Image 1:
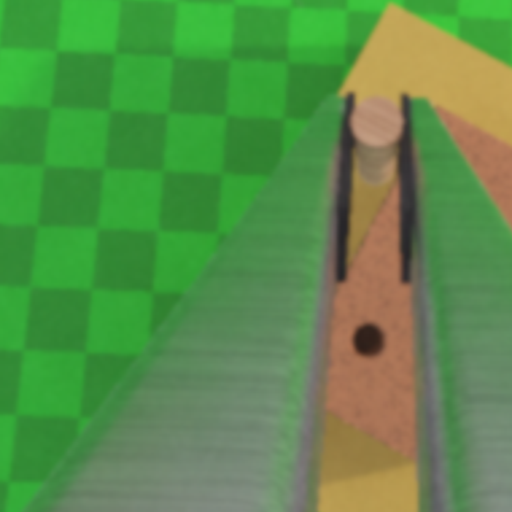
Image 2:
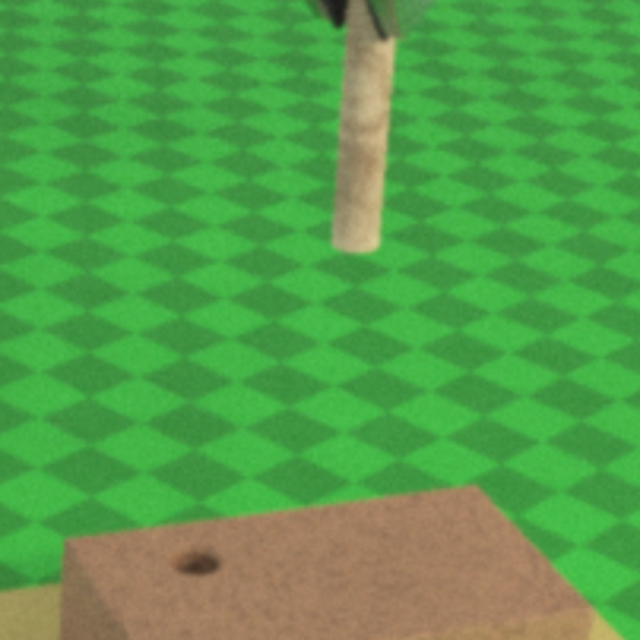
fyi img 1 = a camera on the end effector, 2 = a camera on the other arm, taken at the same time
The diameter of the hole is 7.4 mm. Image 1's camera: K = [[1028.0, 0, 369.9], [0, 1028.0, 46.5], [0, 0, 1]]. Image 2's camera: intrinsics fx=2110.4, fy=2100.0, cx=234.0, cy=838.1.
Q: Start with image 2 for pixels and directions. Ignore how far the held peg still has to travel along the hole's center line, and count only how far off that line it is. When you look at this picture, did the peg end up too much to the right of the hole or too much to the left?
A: right
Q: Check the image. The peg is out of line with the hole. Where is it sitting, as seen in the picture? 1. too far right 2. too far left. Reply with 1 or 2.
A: 1
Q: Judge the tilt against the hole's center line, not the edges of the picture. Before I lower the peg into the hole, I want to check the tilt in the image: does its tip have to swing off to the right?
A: No
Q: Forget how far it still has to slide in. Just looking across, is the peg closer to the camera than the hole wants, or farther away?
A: farther away
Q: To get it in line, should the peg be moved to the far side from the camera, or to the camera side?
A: To the camera side, 28 mm.
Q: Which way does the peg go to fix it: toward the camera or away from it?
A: Toward the camera, 28 mm.
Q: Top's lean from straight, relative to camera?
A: 2° away from the camera.
